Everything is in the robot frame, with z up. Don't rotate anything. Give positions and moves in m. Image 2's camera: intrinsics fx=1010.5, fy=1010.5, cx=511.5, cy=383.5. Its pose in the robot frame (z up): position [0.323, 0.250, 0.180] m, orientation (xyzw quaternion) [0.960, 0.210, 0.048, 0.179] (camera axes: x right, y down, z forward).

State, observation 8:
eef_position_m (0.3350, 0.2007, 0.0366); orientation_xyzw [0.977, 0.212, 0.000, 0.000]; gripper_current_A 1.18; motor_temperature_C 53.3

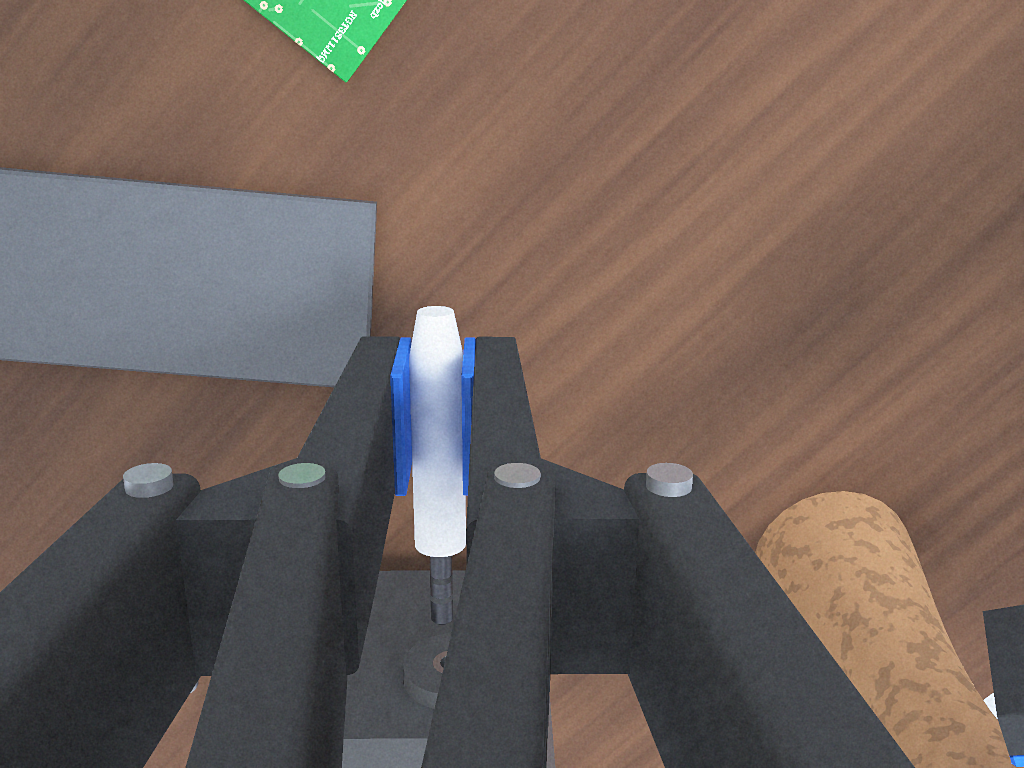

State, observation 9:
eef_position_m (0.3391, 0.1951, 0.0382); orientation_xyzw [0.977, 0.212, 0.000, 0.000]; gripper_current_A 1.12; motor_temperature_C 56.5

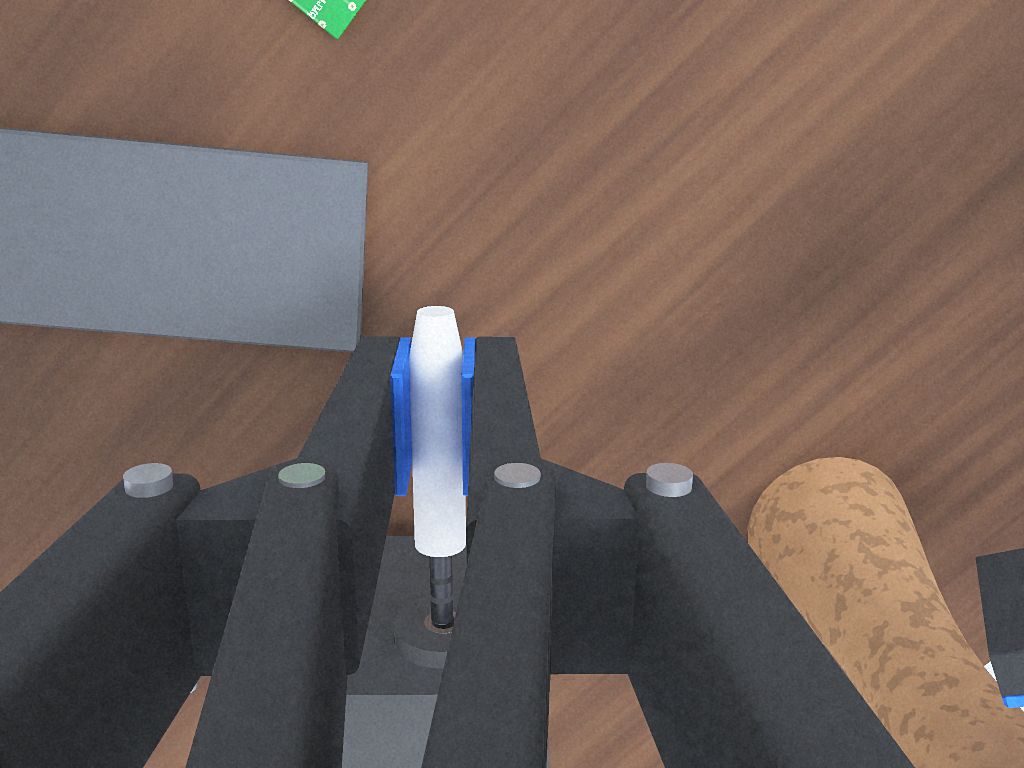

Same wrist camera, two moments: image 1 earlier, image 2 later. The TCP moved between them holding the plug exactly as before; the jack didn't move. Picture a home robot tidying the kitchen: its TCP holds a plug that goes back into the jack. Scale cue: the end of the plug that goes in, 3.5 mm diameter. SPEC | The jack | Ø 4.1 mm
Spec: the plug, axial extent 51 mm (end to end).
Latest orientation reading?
[0.977, 0.212, 0.000, 0.000]

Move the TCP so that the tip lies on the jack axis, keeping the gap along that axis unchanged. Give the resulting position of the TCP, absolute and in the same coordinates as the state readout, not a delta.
(0.3393, 0.1952, 0.0361)

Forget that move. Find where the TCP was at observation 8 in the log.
(0.3350, 0.2007, 0.0366)

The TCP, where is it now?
(0.3391, 0.1951, 0.0382)
